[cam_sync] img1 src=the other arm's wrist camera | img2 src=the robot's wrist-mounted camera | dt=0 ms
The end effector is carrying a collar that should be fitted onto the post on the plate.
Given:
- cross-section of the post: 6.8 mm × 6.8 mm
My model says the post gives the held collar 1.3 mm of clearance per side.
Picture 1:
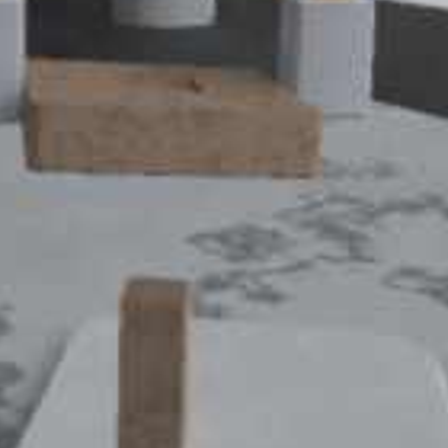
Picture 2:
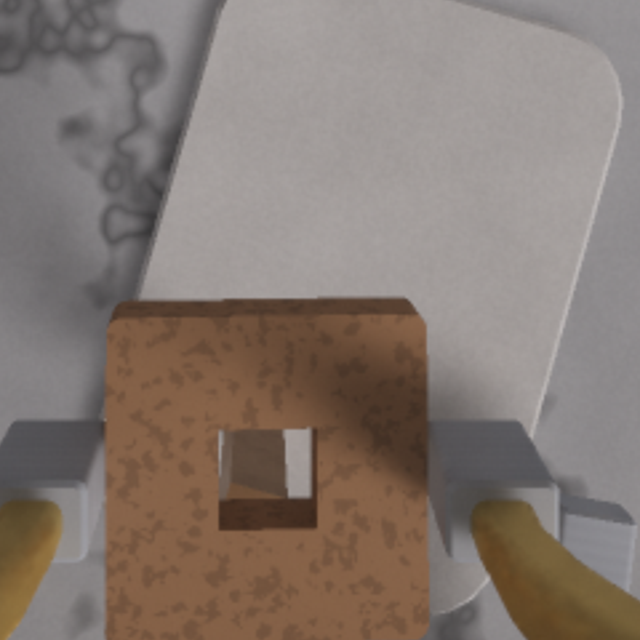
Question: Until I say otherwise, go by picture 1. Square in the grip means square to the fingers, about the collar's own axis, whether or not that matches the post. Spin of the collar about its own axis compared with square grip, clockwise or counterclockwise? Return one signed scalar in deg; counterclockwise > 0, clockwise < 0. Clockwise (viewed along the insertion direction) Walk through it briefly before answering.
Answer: Across its leading end, its midline runs from (22, 138) to (281, 146)
Square in the fingers, that would run from (22, 138) to (281, 146)
So it's rolled about 0°
=> 0

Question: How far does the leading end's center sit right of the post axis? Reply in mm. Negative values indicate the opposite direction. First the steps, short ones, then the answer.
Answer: Leading end at (154, 142), post at (156, 289)
Gap along the axis ≈ 12.8 mm
Pushed straight on, it lands at (152, 247)
Its miss has a component of 4.9 px left
Scale that way ≈ 8.81 px/mm
Offset = 4.9 / 8.81 = 0.6 mm
=> -0.6

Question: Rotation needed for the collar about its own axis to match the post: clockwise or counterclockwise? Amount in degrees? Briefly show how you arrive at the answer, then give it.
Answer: Across its leading end, its midline runs from (22, 138) to (281, 146)
Matched to the post, that would run from (26, 130) to (286, 155)
So it's rolled about 16° counterclockwise
=> clockwise, 16°

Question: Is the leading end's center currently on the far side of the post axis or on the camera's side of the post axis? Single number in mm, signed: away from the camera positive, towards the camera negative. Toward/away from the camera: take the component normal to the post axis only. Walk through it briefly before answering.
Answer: Picture 1: leading end at (154, 142), post at (156, 289)
Picture 2: leading end at (264, 451), post at (250, 519)
Let g be the gap along the axis, d the offset away from picture 1's camera, and s the offset to the right in picture 1
s ≈ -0.6 mm
In picture 1 it looks 16.7 mm out along the axis: 0.93 g + 0.38 d = 16.7
In picture 2 it looks -6.3 mm out along the axis: 0.42 g - 0.9 d + 0.13 s = -6.3
Solving: g = 12.7 mm, d = 12.8 mm
=> 12.8

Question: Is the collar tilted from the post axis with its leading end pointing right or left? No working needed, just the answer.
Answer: left

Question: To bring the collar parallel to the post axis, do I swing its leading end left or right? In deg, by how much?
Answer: right, 3°

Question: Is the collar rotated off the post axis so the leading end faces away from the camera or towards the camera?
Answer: towards

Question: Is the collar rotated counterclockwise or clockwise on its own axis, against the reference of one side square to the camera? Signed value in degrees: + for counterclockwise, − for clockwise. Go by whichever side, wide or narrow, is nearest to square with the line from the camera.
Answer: 9
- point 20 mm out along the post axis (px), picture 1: (160, 106)
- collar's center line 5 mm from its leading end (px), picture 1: (157, 101)
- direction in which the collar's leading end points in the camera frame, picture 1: [-0.07, 0.99, 0.08]
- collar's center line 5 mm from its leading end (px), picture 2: (266, 470)
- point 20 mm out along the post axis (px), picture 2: (249, 617)
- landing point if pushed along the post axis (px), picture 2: (263, 405)
